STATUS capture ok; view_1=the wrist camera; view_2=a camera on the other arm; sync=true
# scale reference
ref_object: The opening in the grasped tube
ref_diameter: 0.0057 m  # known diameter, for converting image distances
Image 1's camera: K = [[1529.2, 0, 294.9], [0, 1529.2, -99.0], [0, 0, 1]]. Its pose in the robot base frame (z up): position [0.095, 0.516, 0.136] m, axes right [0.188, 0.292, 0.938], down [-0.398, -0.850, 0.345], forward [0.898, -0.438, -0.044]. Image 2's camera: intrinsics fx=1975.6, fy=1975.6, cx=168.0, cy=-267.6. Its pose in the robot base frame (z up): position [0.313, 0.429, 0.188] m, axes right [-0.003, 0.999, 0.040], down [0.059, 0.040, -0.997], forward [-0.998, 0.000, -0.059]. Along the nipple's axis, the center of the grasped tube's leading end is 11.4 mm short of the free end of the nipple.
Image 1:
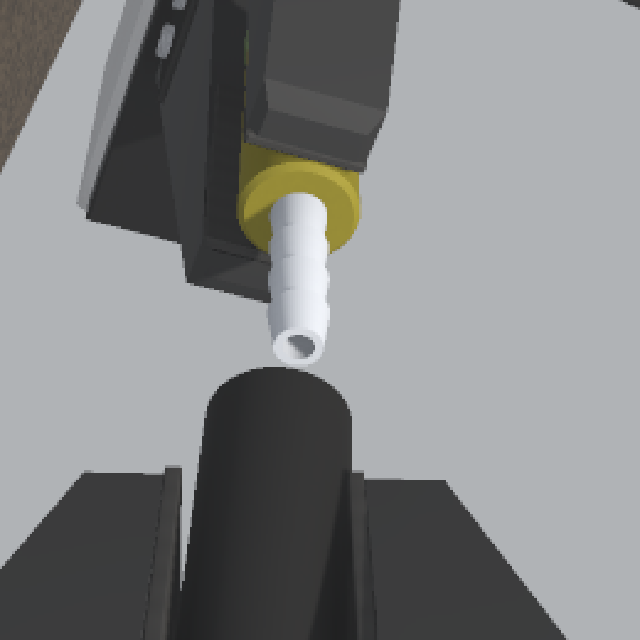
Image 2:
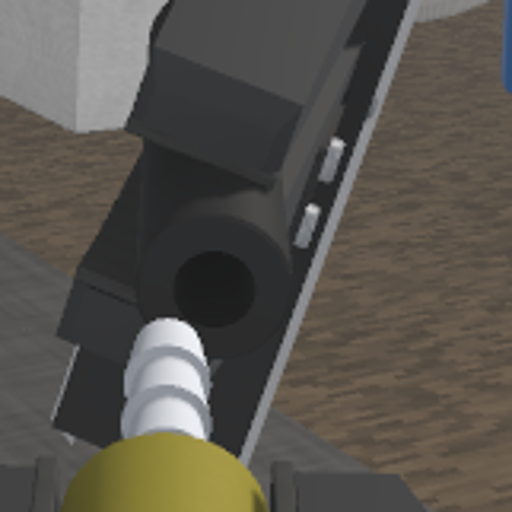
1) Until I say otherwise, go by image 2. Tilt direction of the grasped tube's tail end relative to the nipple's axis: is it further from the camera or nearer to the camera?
Further
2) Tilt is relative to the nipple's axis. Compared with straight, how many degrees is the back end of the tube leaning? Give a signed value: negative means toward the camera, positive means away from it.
+3°
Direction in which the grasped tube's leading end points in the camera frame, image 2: [-0.01, 0.20, -0.98]
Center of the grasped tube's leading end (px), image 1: (278, 419)
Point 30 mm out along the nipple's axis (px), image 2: (171, 133)
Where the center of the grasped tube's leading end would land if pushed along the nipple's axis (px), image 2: (216, 385)
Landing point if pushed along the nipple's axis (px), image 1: (280, 312)
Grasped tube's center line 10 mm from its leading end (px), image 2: (212, 224)
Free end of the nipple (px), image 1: (298, 347)
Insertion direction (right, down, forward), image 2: [-0.01, 0.25, -0.97]
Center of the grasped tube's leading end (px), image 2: (214, 289)
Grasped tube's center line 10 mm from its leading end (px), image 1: (270, 529)
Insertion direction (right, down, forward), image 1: [0.00, -0.46, 0.89]
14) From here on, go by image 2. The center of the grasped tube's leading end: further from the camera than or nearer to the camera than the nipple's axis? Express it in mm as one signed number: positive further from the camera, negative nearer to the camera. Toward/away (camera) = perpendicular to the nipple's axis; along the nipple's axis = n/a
3
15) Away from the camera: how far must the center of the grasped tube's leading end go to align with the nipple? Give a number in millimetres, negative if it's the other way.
-3
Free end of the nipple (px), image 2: (167, 348)
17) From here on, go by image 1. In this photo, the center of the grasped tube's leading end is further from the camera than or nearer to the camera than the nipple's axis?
Nearer
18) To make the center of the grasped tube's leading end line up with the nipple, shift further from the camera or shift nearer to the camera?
Further
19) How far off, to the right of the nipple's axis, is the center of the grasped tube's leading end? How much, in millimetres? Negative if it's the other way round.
-1
